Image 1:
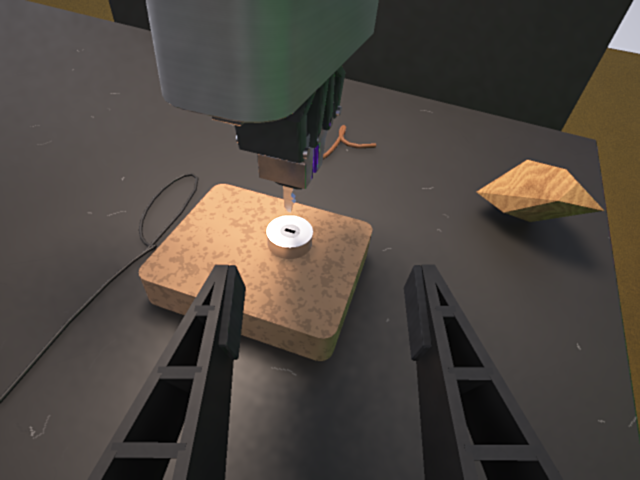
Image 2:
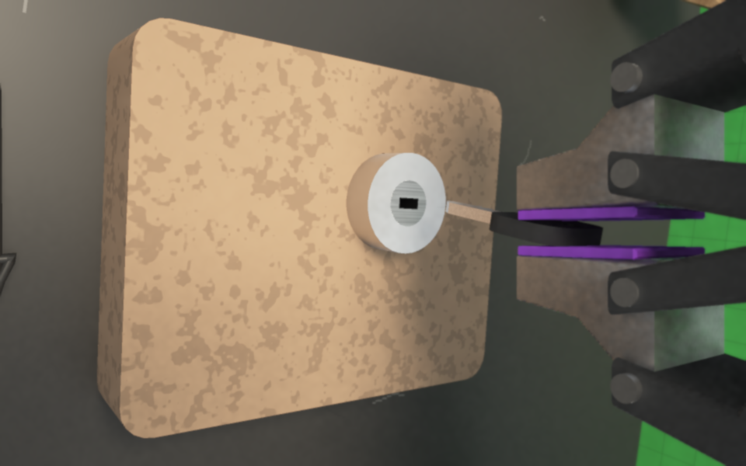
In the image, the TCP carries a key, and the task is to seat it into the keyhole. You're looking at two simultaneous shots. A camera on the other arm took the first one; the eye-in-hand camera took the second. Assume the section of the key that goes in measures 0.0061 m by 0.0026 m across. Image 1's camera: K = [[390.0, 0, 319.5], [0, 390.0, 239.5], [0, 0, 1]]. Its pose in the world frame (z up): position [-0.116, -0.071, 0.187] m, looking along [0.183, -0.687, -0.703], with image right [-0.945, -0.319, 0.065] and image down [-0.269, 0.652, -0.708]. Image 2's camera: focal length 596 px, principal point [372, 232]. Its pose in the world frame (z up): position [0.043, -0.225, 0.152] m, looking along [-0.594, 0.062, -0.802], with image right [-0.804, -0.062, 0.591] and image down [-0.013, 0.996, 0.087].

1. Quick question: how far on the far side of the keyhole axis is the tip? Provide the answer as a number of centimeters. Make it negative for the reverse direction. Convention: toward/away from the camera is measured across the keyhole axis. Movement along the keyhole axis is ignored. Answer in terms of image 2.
-0.01
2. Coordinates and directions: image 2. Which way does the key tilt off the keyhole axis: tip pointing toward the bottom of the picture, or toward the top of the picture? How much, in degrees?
Up, 6.3°
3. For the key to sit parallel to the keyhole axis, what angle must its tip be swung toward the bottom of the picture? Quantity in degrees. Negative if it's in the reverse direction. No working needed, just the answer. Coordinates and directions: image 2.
6.3
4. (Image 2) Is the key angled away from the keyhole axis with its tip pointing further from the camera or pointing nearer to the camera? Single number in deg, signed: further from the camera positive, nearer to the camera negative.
-0.7
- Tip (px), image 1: [290, 210]
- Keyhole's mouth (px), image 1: [290, 230]
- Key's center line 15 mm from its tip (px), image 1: [289, 190]
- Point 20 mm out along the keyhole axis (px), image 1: [290, 204]
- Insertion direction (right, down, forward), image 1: [-0.07, 0.71, 0.70]
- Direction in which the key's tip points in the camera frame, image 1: [-0.04, 0.63, 0.78]
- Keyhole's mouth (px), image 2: [408, 203]
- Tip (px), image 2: [449, 206]
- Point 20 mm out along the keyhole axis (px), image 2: [463, 207]
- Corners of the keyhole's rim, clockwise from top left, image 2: [399, 197], [418, 198], [417, 209], [398, 208]
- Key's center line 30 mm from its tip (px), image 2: [551, 230]
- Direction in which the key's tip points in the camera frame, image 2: [-0.59, -0.20, 0.78]
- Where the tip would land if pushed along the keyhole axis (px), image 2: [408, 203]
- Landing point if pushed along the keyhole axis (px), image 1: [289, 230]
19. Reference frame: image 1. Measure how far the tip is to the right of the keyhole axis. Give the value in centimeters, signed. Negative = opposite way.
-0.01
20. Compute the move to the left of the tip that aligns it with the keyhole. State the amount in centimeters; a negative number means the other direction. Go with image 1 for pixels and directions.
-0.01
